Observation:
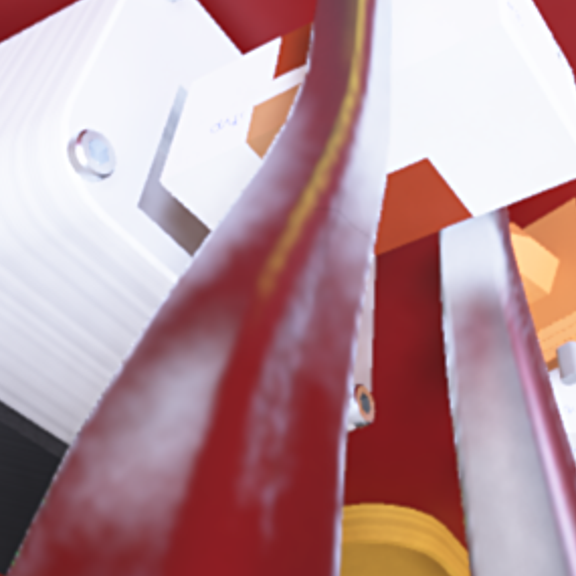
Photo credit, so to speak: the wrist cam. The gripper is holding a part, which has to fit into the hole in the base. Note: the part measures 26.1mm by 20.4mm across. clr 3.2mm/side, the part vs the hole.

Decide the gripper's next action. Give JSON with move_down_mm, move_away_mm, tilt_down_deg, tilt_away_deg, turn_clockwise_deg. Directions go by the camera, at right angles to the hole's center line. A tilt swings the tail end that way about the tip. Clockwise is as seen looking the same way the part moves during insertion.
{"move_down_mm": 2.3, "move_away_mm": 7.2, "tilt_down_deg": 1, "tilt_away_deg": 1, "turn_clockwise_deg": 1}
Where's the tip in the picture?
(232, 188)
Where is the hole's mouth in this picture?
(227, 207)
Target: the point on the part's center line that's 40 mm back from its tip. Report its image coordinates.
(476, 78)
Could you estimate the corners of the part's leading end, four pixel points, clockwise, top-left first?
(190, 90), (288, 192), (274, 287), (160, 183)
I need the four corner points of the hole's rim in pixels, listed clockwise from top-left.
(179, 82), (294, 207), (275, 335), (136, 206)
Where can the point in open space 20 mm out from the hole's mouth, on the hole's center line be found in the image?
(336, 161)
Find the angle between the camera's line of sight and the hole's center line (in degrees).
58°
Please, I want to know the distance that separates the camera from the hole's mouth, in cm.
13.3 cm
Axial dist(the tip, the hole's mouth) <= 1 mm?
no
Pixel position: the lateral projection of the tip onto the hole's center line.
(260, 193)
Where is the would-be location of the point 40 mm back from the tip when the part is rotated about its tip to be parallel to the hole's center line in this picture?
(480, 82)
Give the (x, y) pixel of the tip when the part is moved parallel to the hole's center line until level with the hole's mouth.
(197, 203)
